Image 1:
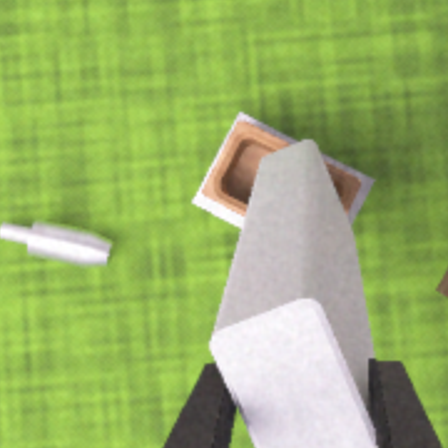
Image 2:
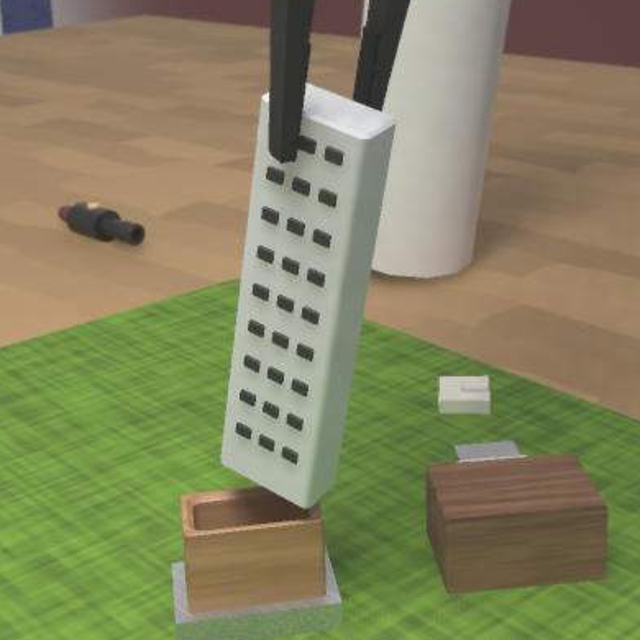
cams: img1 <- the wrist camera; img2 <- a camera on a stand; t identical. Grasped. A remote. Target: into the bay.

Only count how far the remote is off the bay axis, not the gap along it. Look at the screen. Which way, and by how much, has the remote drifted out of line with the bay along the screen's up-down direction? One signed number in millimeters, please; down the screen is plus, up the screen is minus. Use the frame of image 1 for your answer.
+4 mm
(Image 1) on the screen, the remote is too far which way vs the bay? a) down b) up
a
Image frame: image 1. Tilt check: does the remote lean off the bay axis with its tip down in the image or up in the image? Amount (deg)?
up, 16.4 degrees
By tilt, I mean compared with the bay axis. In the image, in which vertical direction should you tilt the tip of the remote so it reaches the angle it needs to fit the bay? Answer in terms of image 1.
Down
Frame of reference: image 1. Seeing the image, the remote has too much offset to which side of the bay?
The right
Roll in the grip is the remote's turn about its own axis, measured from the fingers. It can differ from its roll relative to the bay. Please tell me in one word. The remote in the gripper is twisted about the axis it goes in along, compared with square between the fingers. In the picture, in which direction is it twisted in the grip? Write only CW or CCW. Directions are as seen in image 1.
CCW
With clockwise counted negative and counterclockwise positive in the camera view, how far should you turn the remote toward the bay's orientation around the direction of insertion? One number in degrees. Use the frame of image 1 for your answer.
+40.7°
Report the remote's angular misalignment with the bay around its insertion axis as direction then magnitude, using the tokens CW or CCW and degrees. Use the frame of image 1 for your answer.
CW 40.7
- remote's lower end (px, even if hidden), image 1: (307, 199)
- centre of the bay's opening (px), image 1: (281, 187)
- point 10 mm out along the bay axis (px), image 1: (280, 185)
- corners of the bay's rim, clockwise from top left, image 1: (244, 133), (348, 186), (319, 242), (215, 189)
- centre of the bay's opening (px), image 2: (250, 506)
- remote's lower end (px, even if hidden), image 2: (277, 473)
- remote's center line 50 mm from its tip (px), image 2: (296, 335)
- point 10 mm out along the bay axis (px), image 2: (248, 476)
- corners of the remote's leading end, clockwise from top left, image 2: (221, 463), (250, 438), (333, 482), (306, 509)
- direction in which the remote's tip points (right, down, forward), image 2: [-0.15, 0.87, 0.47]
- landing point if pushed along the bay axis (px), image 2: (278, 503)
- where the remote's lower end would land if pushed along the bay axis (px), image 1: (307, 200)
